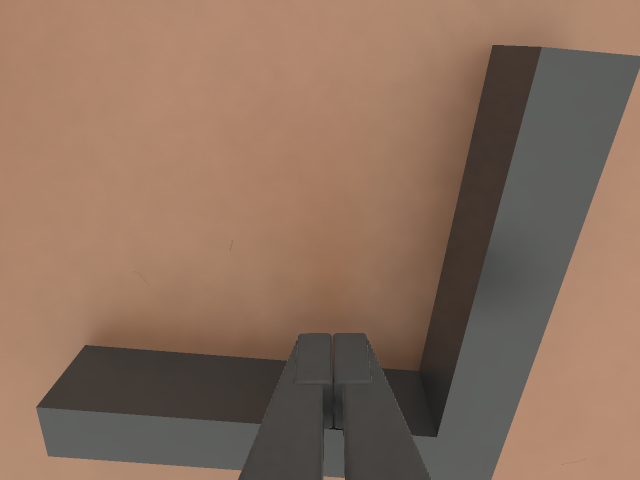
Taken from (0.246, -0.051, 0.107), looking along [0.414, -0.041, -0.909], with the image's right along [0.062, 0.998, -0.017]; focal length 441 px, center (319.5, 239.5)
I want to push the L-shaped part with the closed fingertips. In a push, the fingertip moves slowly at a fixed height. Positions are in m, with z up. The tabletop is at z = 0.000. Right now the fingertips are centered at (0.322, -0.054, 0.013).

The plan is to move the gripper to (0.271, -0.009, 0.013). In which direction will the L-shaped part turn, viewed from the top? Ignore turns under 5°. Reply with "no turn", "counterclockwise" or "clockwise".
clockwise

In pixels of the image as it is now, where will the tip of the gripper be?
(532, 155)

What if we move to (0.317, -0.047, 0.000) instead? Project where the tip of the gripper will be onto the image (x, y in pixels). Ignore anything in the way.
(357, 309)
